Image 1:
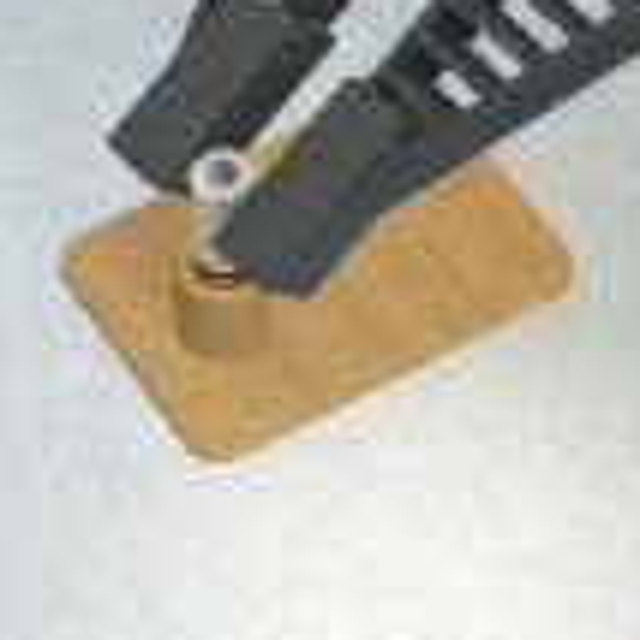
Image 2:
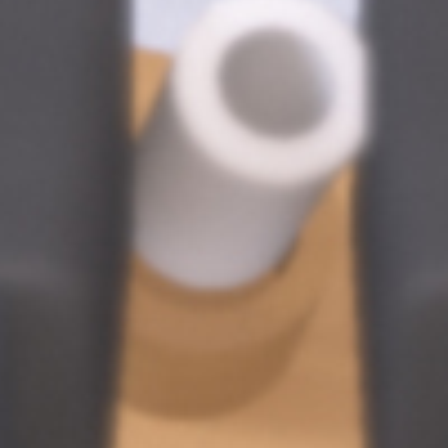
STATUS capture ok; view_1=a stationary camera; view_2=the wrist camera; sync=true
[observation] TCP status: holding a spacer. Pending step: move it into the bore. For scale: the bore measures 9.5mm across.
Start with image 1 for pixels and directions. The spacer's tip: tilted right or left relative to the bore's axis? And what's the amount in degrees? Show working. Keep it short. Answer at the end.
Tip at (227, 247)
10 mm back along its center line: (223, 199)
If it were straight, that would be at (228, 203)
The difference has a component of 5.4 px left
At about 7.61 px/mm, that's 5.4 / 7.61 = 0.7 mm
Its upper end leans asin(0.7 / 10) = 4° that way, so its tip points right
So: 4° right

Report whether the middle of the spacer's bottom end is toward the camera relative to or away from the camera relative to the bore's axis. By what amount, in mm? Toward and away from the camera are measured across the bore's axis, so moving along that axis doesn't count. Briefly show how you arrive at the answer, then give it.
Image 1: tip at (227, 247), bore at (225, 262)
Image 2: tip at (208, 200), bore at (203, 218)
Let g be the gap along the axis, d the offset away from image 1's camera, and s the offset to the right in image 1
s ≈ 0.2 mm
In image 1 it looks 2.0 mm out along the axis: 0.58 g + 0.82 d = 2.0
In image 2 it looks 0.9 mm out along the axis: 0.33 g - 0.51 d - 0.79 s = 0.9
Solving: g = 3.3 mm, d = 0.1 mm
So: 0.1 mm away

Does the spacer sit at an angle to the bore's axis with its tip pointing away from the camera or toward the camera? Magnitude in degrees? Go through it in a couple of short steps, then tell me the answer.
If it were straight, the spacer would be seen about 35° from end-on
It's seen about 40° from end-on
Its upper end leans 40 - 35 = 5° away from the camera, so its tip points toward the camera
So: 5° toward

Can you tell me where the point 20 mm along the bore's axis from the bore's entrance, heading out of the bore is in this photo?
(228, 174)

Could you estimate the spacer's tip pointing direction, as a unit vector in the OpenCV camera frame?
[0.03, 0.65, 0.76]

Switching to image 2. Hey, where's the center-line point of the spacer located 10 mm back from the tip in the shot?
(251, 126)

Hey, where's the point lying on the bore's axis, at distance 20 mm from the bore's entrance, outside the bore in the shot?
(242, 58)

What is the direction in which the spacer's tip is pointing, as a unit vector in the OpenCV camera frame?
[-0.21, 0.51, 0.84]

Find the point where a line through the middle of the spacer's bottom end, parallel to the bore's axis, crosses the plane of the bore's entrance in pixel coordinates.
(203, 222)

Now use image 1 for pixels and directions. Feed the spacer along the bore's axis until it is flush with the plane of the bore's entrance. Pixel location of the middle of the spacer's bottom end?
(226, 261)
